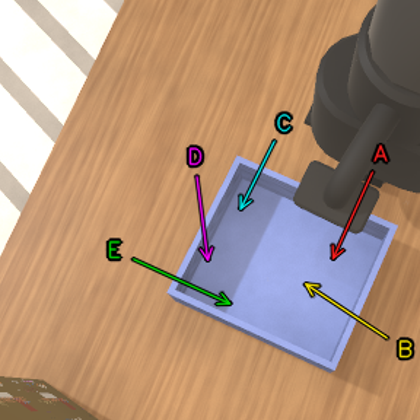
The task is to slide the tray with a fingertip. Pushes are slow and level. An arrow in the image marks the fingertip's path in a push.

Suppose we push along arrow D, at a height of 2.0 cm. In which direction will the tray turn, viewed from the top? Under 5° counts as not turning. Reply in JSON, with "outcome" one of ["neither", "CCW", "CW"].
{"outcome": "CCW"}
